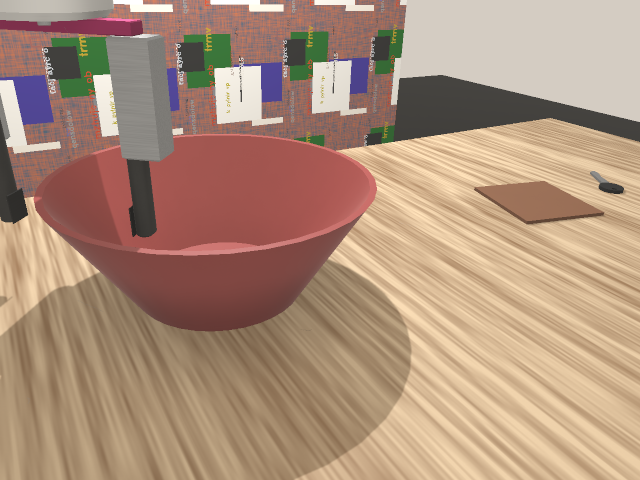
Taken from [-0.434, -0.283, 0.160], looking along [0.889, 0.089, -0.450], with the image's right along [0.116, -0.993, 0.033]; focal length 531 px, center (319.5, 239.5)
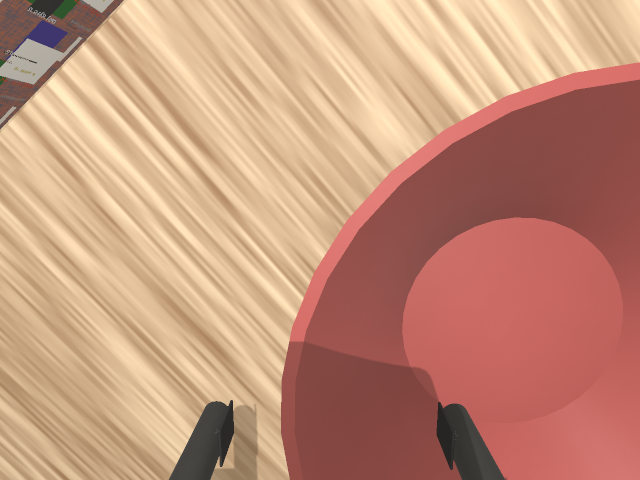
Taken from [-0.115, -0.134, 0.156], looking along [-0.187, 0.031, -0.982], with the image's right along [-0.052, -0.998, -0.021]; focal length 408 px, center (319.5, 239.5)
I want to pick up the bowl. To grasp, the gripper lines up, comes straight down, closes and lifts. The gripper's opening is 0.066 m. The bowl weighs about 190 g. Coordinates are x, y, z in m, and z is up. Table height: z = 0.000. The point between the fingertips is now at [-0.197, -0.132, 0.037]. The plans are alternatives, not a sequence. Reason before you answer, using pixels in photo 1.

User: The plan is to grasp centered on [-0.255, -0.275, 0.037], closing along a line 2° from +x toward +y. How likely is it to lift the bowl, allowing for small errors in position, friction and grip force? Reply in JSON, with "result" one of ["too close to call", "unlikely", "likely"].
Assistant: Open fingertips: [336, 366] and [344, 271]
Their height above the table: 0.037 m
Way in: a finger hits the bowl at [343, 220].
Answer: {"result": "unlikely"}

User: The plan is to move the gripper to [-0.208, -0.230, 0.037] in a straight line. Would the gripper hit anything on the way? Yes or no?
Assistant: Path of the gripper's tip: [78, 225] to [258, 250]
Height above the table: 0.037 m to 0.037 m
After 0.022 m, a finger hits the bowl at [48, 176].
Answer: Yes

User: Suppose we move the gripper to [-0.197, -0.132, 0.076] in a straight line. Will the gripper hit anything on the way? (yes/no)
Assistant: Path of the gripper's tip: [78, 225] to [65, 153]
Height above the table: 0.037 m to 0.076 m
Nothing is in the way.
Answer: no
